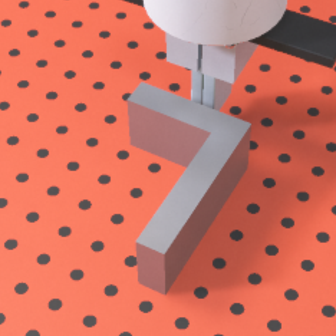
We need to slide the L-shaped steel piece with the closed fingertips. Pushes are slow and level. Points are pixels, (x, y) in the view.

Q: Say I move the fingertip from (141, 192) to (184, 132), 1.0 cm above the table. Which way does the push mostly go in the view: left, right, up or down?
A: up

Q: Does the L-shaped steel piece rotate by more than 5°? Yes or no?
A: Yes
